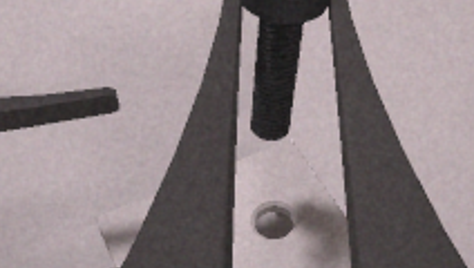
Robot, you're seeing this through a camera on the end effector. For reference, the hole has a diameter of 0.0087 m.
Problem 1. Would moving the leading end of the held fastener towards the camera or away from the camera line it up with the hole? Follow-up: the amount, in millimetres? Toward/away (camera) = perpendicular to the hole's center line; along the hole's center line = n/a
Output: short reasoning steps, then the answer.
Tip at (269, 127), hole at (274, 220)
Gap along the axis ≈ 24.0 mm
Pushed straight in, it lands at (273, 193)
Its miss has a component of 27.3 px away from the camera
Scale that way ≈ 3.76 px/mm
Offset = 27.3 / 3.76 = 7.3 mm
Answer: towards, 7.3 mm

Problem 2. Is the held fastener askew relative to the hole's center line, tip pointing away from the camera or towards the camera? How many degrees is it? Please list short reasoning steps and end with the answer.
If it were straight, the held fastener would be seen about 38° from end-on
It's seen about 46° from end-on
Its back end leans 46 - 38 = 8° away from the camera, so its tip points towards the camera
Answer: towards, 8°
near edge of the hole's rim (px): (275, 237)
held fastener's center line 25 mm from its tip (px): (280, 26)
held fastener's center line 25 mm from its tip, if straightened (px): (264, 37)
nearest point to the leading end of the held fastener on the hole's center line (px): (270, 157)
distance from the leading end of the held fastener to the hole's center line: 7.3 mm
